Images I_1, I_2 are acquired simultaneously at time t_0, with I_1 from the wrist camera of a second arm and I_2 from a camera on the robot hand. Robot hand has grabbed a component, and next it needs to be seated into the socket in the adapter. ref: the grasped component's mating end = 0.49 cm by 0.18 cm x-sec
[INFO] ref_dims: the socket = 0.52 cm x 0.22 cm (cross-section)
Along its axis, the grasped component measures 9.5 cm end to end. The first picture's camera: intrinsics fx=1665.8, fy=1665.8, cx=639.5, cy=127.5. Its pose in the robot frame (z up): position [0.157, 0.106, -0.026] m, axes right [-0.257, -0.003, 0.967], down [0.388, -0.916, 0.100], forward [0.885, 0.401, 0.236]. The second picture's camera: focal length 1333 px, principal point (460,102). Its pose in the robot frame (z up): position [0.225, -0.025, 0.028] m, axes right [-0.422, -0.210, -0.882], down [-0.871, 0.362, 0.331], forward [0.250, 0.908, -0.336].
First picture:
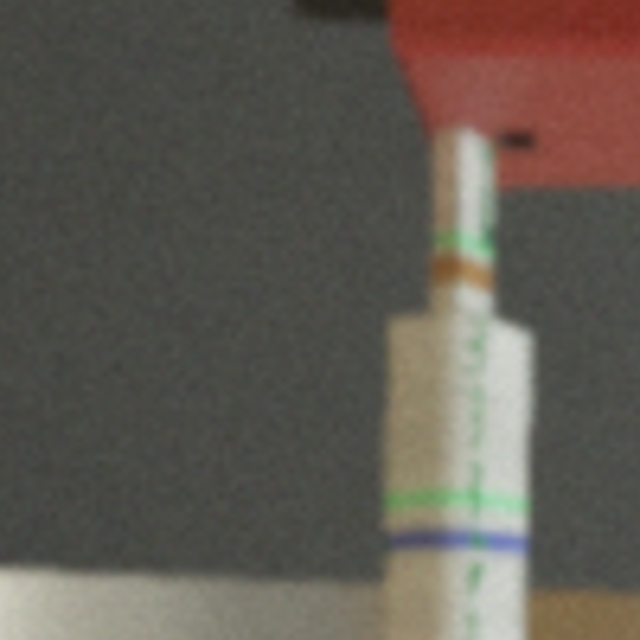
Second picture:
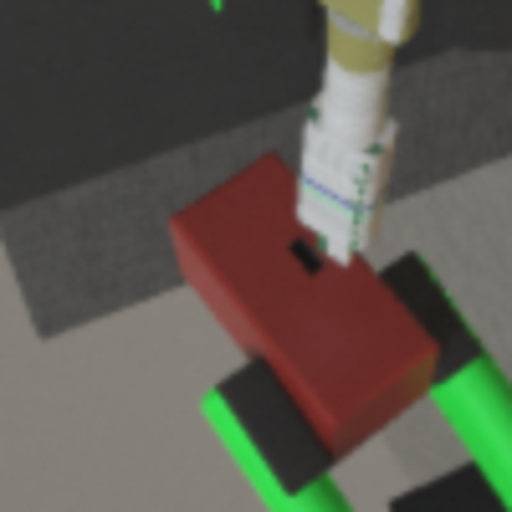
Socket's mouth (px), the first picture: (516,141)
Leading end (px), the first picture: (465,138)
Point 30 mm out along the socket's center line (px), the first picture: (515,597)
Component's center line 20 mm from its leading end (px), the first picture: (458,440)
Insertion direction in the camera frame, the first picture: [-0.02, -0.97, 0.24]
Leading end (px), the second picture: (335,251)
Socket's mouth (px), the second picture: (306,255)
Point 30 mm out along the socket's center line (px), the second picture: (303,157)
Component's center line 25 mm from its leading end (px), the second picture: (344,178)
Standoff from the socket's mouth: 0.3 mm
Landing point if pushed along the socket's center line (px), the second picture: (335,252)
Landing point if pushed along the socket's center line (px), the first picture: (465,134)

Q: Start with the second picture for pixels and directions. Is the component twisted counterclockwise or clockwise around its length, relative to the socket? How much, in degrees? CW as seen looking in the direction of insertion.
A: Hard to tell from this view: somewhere between 3 degrees counterclockwise and 39 degrees counterclockwise. I'd look again from closer, or from another side.

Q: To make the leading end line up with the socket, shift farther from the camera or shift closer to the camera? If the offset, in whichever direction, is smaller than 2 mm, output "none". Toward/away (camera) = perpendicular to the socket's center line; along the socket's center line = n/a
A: none

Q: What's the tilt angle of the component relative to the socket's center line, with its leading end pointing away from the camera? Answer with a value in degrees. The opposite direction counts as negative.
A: +2

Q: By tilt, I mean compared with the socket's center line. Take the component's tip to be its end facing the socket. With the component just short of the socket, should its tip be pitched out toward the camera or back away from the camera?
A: Out toward the camera

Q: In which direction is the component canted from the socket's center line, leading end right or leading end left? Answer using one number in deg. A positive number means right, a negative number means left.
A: -2

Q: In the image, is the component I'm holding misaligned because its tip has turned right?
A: No
